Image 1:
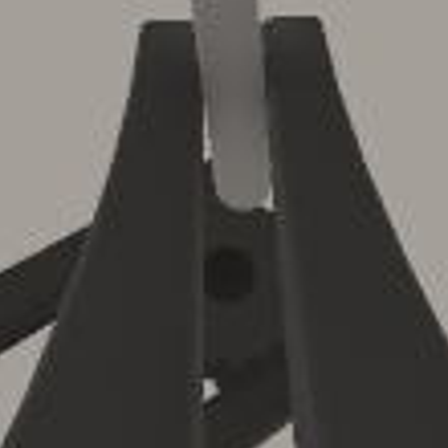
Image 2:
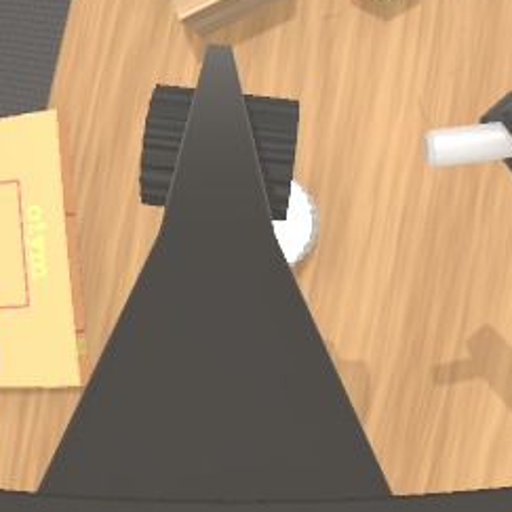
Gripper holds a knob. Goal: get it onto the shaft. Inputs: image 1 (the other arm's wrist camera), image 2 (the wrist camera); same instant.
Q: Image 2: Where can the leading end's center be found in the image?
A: [292, 160]
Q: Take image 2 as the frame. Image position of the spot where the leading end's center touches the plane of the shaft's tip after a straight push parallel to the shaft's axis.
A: [429, 144]
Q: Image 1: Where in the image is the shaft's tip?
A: [243, 187]
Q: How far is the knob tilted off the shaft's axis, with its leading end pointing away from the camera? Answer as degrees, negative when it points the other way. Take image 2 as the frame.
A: 0
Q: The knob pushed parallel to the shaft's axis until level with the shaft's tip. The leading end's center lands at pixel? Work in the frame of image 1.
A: [216, 182]
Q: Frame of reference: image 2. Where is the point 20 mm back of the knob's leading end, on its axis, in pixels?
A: [172, 146]
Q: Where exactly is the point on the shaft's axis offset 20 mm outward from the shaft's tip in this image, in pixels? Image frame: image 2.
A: [310, 163]
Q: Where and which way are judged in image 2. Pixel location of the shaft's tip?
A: [426, 149]
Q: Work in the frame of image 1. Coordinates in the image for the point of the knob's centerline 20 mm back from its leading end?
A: [234, 306]
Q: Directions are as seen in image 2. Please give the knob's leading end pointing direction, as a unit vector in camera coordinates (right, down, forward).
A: [0.99, 0.11, -0.04]
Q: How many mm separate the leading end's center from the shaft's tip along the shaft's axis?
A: 23 mm
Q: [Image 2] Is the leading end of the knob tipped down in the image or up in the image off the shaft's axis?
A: down
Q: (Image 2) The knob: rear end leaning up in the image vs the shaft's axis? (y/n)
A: yes
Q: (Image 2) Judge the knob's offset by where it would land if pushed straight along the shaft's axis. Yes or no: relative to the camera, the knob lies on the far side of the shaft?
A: No
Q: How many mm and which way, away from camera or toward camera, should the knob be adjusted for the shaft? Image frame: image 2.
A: 3 mm away from the camera.
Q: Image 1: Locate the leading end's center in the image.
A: [228, 274]
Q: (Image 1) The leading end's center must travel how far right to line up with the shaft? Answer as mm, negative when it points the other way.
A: 3
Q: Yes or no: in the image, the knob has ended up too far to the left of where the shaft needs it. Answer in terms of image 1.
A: Yes
